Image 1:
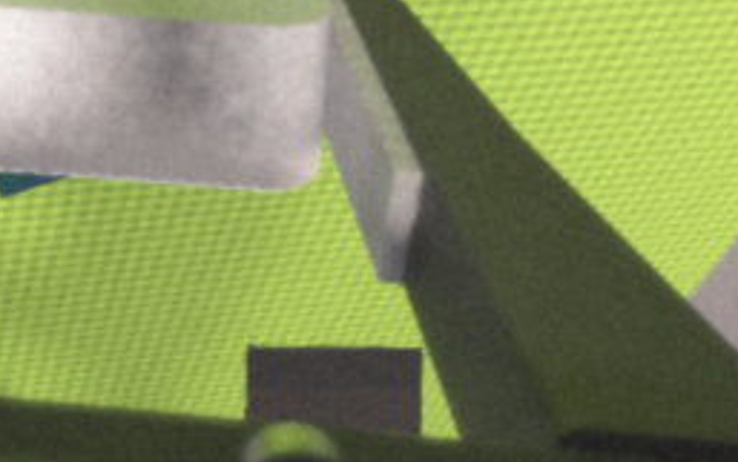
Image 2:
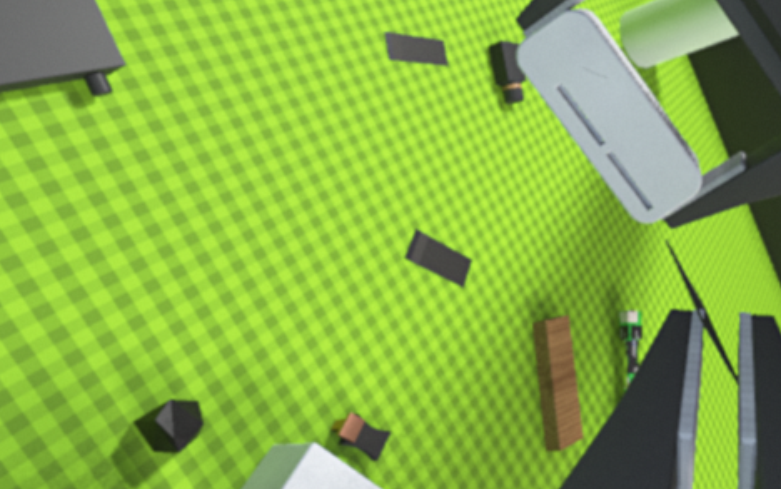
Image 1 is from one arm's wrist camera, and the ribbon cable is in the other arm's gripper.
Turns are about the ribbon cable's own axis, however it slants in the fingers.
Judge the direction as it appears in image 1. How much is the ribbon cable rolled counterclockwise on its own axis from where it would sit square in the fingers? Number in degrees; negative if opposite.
-30
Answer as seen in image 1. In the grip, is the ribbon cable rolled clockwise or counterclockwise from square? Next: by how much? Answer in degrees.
clockwise, 30°
